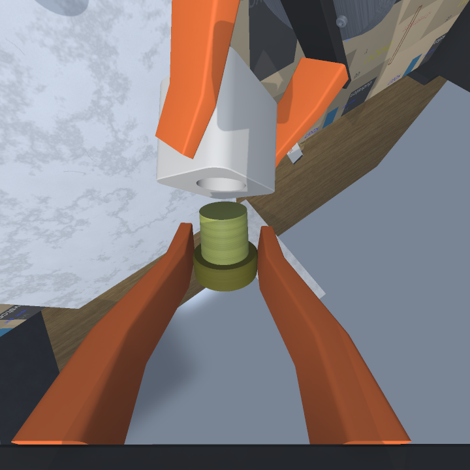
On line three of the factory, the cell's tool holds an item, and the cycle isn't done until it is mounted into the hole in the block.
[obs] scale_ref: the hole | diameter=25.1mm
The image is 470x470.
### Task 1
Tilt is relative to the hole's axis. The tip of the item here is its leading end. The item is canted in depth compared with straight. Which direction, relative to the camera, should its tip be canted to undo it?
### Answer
Away from the camera
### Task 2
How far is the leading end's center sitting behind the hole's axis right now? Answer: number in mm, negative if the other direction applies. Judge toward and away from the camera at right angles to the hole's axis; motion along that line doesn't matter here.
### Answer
-6.4
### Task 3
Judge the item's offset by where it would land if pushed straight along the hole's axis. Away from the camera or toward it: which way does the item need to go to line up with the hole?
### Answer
away
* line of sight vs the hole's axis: 75°
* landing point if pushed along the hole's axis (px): [224, 181]
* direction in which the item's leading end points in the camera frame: [-0.02, -0.87, -0.49]
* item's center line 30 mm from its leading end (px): [225, 260]
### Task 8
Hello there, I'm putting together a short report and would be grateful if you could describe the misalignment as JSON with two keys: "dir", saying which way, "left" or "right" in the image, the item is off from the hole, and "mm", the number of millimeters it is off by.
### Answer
{"dir": "right", "mm": 1.4}
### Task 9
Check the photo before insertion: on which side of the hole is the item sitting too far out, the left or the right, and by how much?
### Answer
The right, 1.4 mm
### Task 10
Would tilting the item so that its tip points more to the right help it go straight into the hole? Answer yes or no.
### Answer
yes
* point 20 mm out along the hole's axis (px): [219, 224]
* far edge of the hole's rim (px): [221, 190]
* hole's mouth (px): [221, 185]
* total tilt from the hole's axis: 31°
